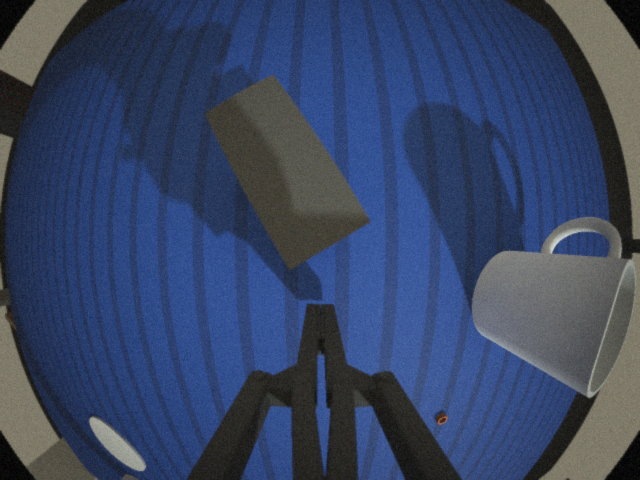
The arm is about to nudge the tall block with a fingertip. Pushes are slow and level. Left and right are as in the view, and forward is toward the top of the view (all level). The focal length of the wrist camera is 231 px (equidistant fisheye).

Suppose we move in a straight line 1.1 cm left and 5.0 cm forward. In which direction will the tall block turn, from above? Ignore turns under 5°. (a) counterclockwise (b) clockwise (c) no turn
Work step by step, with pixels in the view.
The push goes from [320, 311] to [300, 223].
In the view, it goes mostly up.
The center of mass is at [289, 182]. Projected to the push's height, it's at [293, 191].
The push's line passes through the center of mass.
Pushing up, through the center of mass, slides it with almost no turn.
Answer: c
